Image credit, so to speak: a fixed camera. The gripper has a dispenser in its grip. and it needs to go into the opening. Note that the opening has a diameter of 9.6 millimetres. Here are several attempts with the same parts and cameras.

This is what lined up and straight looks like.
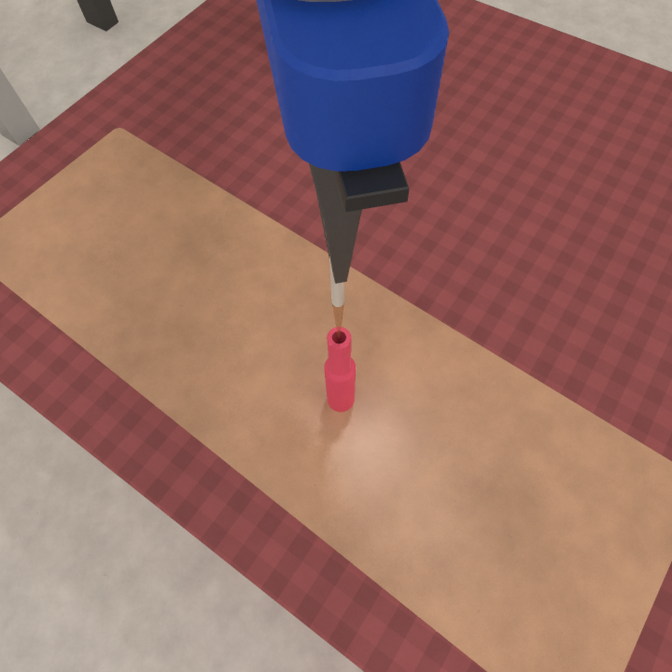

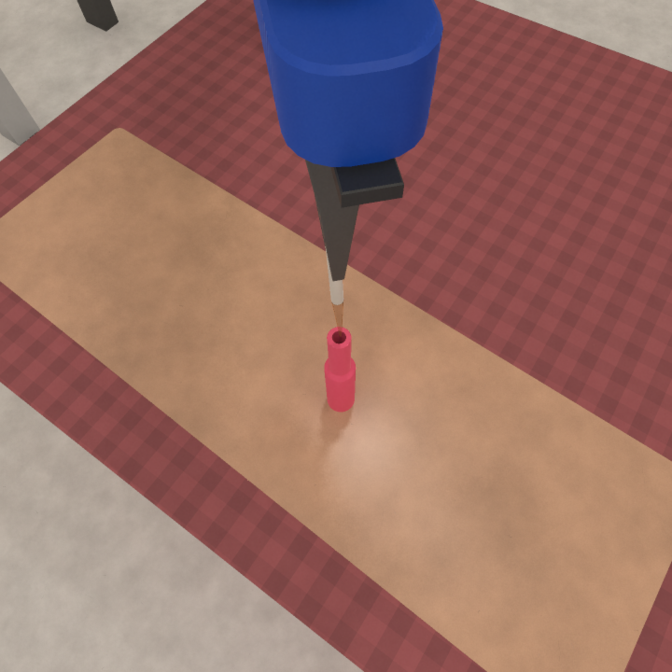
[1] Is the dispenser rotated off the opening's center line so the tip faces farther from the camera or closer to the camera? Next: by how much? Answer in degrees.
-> 0°
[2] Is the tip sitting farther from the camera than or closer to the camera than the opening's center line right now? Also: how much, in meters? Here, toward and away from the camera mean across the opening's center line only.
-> 0.0012 m farther
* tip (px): (340, 335)

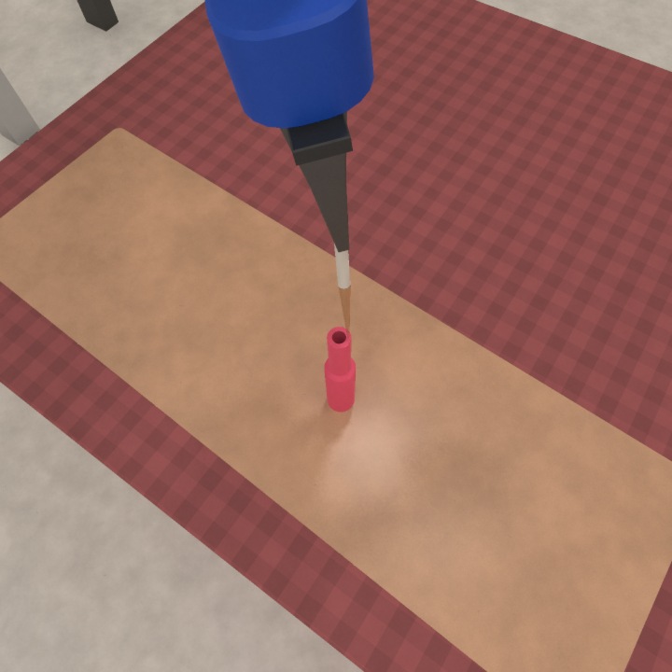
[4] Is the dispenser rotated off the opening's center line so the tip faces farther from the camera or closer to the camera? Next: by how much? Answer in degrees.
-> 16° closer
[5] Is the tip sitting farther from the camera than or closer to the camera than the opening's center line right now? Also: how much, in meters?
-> 0.0013 m closer
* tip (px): (348, 337)

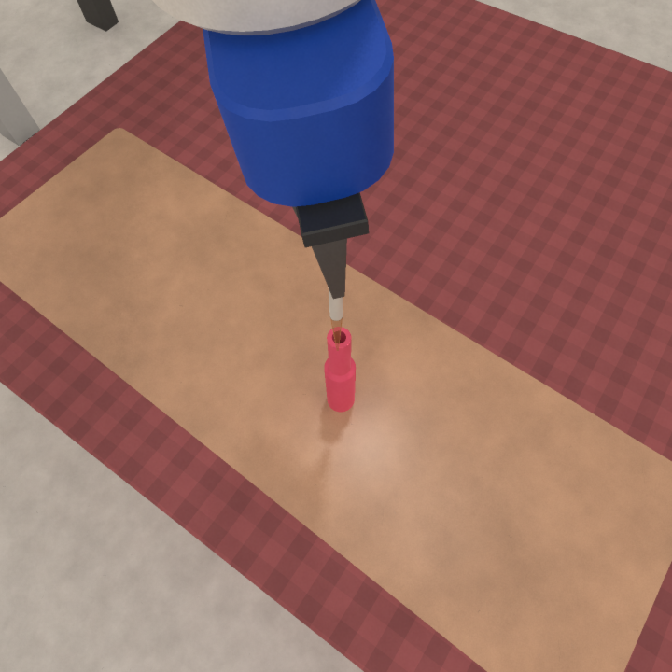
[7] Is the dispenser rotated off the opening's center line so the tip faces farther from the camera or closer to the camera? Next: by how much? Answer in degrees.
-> 0°
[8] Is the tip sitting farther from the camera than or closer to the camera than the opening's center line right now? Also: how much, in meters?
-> 0.0100 m closer
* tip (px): (337, 349)

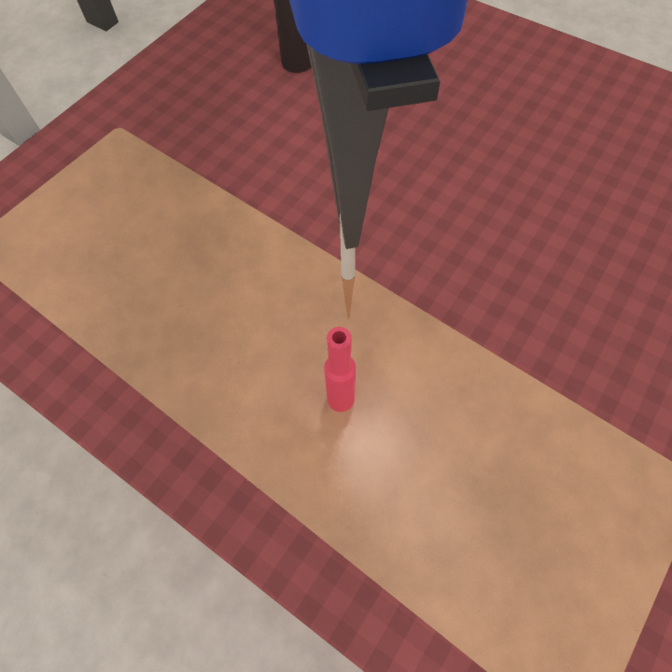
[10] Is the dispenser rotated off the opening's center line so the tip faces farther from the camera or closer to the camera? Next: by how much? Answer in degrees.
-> 2° closer
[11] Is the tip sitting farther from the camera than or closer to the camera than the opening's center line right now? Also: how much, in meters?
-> 0.0023 m farther
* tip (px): (348, 317)

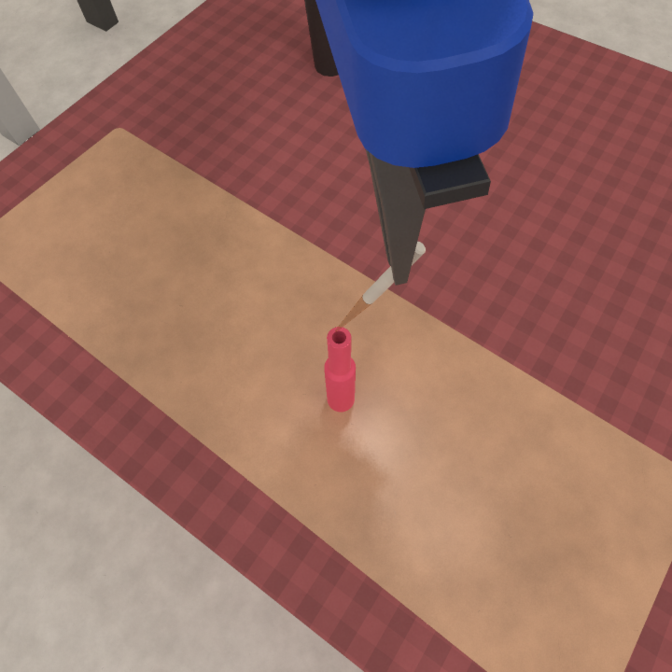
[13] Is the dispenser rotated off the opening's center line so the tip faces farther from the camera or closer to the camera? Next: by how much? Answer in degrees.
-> 3° farther
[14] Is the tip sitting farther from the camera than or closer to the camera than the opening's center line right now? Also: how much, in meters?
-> 0.0004 m closer
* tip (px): (336, 330)

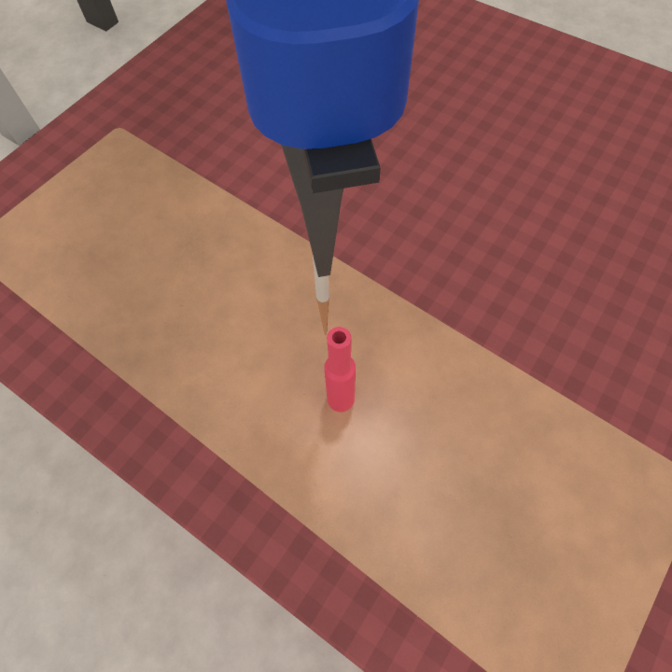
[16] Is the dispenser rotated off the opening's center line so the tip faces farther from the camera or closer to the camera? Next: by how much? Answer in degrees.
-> 0°
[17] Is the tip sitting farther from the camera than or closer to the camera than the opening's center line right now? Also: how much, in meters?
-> 0.0026 m closer
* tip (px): (325, 334)

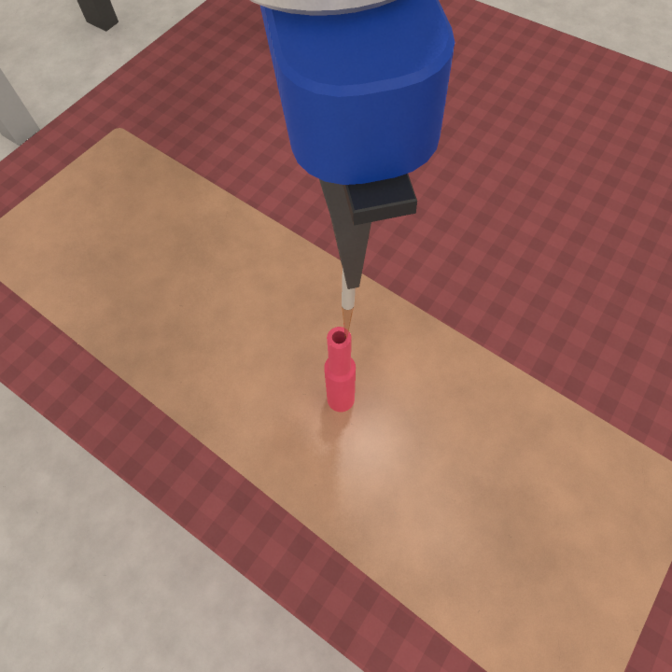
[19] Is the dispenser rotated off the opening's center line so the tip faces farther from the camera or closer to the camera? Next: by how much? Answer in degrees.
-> 2° farther
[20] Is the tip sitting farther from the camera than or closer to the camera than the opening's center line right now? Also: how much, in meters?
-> 0.0005 m closer
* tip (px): (346, 337)
